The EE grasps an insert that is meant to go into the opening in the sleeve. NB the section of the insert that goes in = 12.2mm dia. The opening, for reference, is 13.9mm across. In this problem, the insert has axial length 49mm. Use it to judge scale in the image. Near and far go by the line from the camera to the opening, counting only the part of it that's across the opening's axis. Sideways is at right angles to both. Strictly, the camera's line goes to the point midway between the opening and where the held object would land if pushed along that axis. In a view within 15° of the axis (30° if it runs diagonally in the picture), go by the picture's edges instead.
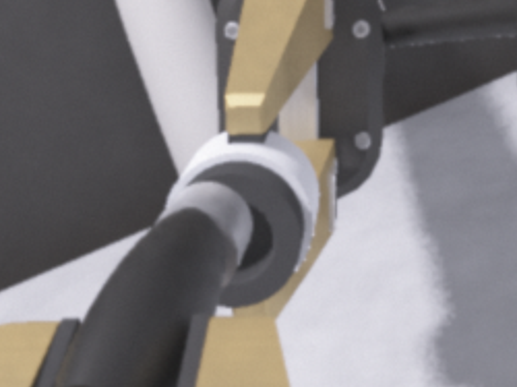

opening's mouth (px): (231, 241)
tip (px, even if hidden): (210, 221)
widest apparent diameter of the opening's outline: 82 px
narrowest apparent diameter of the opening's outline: 79 px
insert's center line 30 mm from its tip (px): (146, 331)
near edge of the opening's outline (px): (248, 205)
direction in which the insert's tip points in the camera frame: [0.07, -0.17, 0.98]
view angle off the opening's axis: 22°
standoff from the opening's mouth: 26 mm
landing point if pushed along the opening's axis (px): (237, 167)
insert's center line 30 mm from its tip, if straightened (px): (163, 316)
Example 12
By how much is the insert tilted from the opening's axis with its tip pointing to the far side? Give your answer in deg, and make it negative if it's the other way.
-5
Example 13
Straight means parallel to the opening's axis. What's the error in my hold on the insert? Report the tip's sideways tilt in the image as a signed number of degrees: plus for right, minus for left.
2°
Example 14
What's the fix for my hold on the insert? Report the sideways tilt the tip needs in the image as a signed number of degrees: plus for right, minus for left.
-2°
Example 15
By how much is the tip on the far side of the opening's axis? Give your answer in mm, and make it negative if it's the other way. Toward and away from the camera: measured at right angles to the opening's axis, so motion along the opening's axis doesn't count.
-12
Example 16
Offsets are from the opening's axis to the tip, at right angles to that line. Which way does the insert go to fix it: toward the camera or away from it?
Away from the camera, 12 mm.
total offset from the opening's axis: 13 mm
